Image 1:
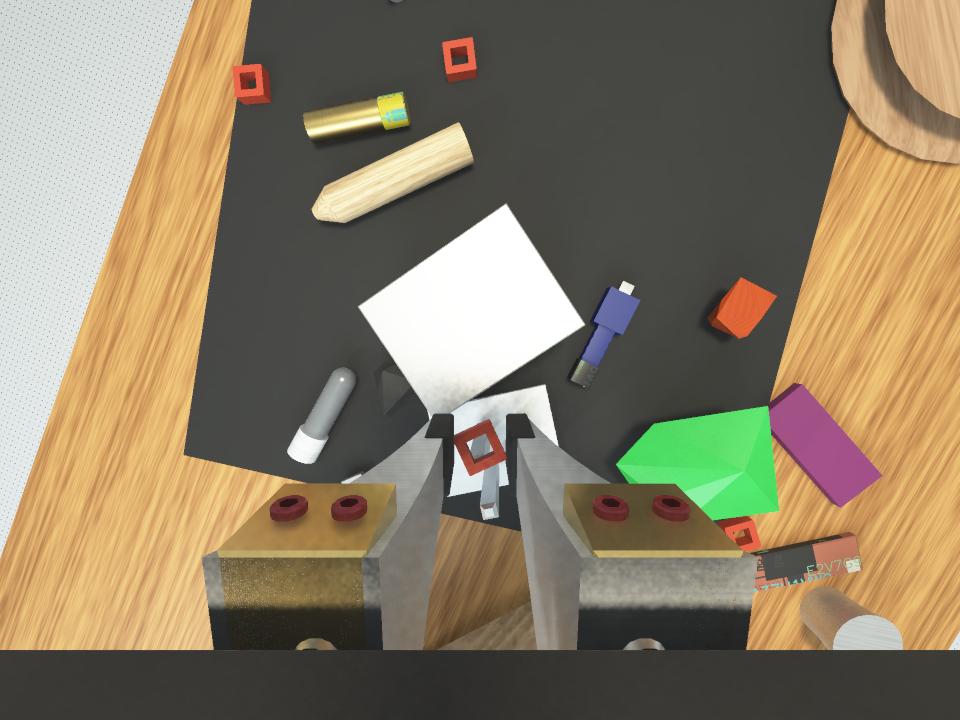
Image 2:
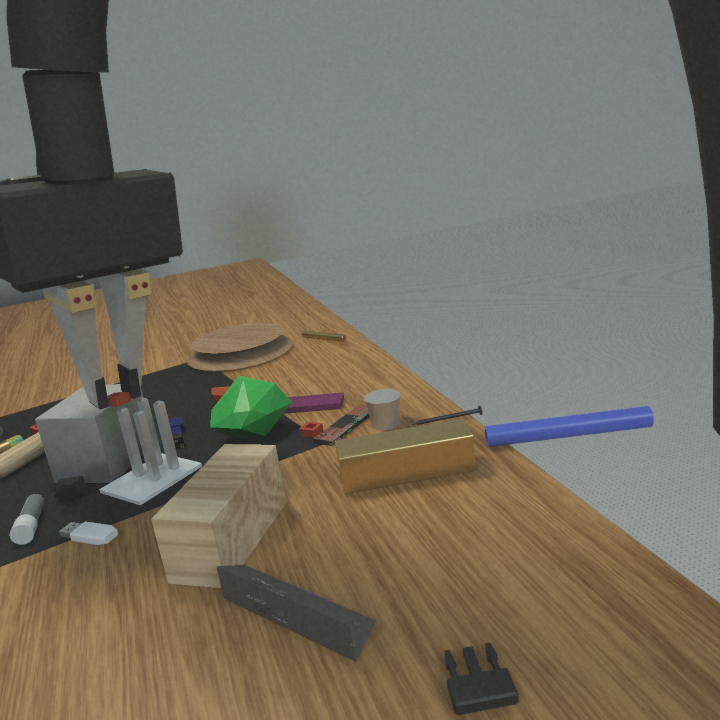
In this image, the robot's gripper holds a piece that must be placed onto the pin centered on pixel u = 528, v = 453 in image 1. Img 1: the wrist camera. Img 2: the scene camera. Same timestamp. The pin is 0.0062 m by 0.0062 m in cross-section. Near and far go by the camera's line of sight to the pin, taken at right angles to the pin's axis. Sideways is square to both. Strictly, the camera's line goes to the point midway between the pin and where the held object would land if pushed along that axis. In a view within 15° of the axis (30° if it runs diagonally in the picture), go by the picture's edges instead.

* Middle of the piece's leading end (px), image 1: (479, 445)
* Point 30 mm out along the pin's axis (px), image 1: (535, 484)
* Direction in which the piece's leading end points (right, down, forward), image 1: [-0.01, 0.01, 1.00]
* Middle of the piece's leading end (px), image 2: (117, 403)
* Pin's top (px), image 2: (141, 398)
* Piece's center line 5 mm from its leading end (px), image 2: (116, 397)
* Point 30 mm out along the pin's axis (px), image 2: (133, 362)
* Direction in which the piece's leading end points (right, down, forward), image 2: [0.14, 0.96, 0.23]
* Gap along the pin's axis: 1.9 mm
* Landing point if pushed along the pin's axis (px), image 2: (118, 405)
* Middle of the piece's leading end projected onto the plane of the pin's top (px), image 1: (480, 443)
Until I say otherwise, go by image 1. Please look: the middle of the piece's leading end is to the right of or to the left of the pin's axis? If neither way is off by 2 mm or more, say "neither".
Left
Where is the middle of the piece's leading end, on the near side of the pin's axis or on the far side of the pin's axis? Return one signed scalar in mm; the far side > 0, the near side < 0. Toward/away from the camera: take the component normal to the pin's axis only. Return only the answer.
-4.3
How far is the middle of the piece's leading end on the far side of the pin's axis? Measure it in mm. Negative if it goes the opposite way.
-4.3
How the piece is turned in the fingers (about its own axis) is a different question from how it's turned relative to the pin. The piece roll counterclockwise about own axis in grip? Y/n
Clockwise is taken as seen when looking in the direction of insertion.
Yes
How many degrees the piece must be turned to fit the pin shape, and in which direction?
12.2° clockwise
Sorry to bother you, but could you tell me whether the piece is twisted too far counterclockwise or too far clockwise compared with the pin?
Counterclockwise
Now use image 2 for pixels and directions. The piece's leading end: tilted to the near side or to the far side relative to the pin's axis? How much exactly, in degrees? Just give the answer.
Near side, 6.0°
